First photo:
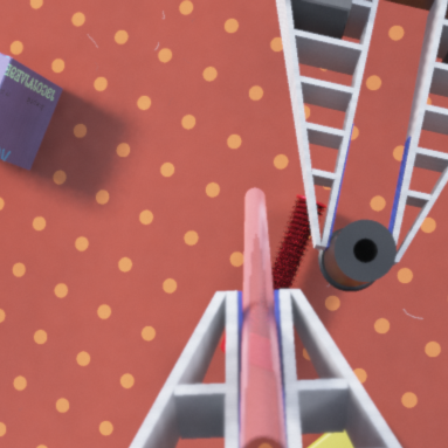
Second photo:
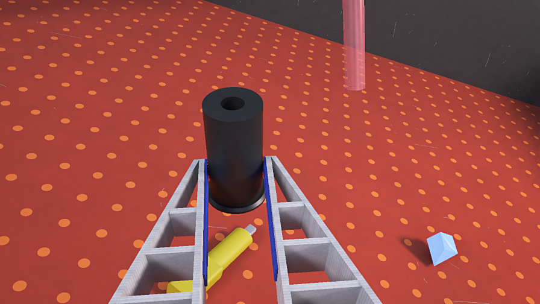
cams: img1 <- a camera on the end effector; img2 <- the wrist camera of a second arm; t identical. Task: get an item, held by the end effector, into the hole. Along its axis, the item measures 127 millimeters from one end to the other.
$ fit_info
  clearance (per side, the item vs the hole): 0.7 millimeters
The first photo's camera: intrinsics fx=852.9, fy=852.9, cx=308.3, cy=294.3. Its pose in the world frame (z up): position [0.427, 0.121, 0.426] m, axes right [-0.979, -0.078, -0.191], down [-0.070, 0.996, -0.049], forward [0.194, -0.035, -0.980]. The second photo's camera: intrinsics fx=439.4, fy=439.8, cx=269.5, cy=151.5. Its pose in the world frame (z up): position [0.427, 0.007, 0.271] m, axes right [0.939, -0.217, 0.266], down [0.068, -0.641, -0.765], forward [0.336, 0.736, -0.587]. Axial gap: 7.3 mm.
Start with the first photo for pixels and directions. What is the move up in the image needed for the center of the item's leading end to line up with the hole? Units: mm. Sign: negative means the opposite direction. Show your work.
Tip at (255, 197), hole at (365, 250)
Gap along the axis ≈ 7.3 mm
Pushed straight in, it lands at (255, 201)
Its miss has a component of 47.9 px up in the image
Scale that way ≈ 3.93 px/mm
Offset = 47.9 / 3.93 = 12.2 mm
So: -12.2

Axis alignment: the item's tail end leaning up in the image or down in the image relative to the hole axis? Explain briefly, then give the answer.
Tip at (255, 197)
50 mm back along its center line: (256, 253)
If it were straight, that would be at (256, 159)
The difference has a component of 92.0 px down in the image
At about 5.32 px/mm, that's 92.0 / 5.32 = 17.3 mm
Its tail end leans asin(17.3 / 50) = 20° that way, so its tip points up in the image
So: Down

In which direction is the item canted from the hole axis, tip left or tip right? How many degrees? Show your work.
Tip at (255, 197)
50 mm back along its center line: (256, 253)
If it were straight, that would be at (256, 159)
The difference has a component of 1.2 px right
At about 5.35 px/mm, that's 1.2 / 5.35 = 0.2 mm
Its tail end leans asin(0.2 / 50) = 0° that way
So: 0°

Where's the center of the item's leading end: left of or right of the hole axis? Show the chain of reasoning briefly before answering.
Tip at (255, 197), hole at (365, 250)
Gap along the axis ≈ 7.3 mm
Pushed straight in, it lands at (255, 201)
Its miss has a component of 110.4 px left
Scale that way ≈ 3.93 px/mm
Offset = 110.4 / 3.93 = 28.1 mm
So: Left

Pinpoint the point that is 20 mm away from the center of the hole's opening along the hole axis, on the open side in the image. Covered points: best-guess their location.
(376, 243)

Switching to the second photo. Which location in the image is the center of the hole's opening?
(232, 103)

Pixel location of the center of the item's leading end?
(354, 88)

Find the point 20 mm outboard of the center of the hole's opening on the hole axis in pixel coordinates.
(229, 31)

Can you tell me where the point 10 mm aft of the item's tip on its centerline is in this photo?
(354, 46)

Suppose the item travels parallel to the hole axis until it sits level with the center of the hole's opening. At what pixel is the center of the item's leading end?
(350, 112)

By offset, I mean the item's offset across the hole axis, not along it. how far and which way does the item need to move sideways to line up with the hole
30.6 mm left

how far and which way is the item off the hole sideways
30.6 mm right
